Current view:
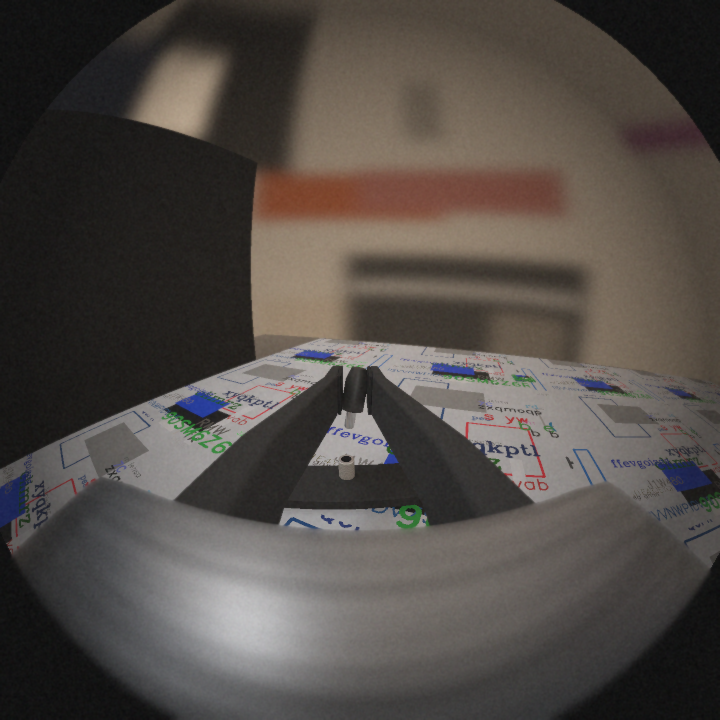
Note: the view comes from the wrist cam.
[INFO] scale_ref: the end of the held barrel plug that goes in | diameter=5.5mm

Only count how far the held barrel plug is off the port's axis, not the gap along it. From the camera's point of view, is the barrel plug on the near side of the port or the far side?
The far side.
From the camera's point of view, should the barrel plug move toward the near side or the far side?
Toward the near side.
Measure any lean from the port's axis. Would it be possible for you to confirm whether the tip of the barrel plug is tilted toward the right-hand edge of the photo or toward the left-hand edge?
It is tilted toward the left-hand edge.
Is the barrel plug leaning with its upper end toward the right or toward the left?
Its upper end is leaning toward the right.
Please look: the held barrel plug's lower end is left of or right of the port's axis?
Right
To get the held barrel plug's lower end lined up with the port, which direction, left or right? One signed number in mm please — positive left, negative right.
+2.0
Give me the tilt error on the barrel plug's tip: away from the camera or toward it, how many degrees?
Toward the camera, 9°
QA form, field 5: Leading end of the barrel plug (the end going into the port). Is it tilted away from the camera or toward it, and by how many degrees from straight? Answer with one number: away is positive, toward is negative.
-9°
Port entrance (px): (346, 459)
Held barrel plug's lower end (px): (348, 427)
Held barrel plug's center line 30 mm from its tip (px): (357, 375)
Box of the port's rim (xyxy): [340, 455, 351, 462]
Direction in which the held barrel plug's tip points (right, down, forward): [-0.17, 0.98, 0.09]
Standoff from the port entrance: 15.5 mm
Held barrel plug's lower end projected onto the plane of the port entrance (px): (349, 450)
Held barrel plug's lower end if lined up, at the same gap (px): (345, 435)
